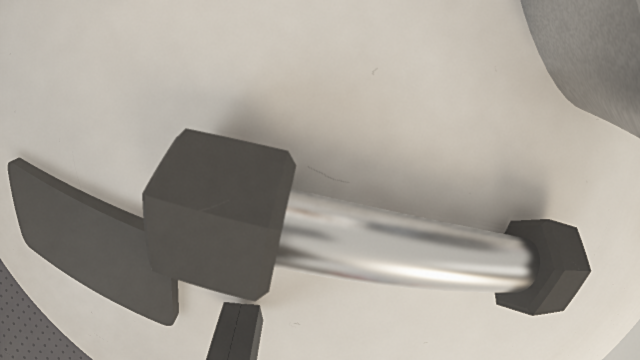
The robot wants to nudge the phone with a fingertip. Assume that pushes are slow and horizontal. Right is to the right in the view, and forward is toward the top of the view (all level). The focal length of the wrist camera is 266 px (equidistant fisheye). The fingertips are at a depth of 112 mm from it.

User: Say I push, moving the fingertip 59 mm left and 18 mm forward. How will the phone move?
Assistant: It slides along with almost no turn.

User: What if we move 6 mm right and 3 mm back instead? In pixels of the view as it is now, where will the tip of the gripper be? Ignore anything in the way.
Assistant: (257, 314)

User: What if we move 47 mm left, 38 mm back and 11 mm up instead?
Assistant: (176, 354)

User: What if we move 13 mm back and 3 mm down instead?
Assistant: (249, 321)
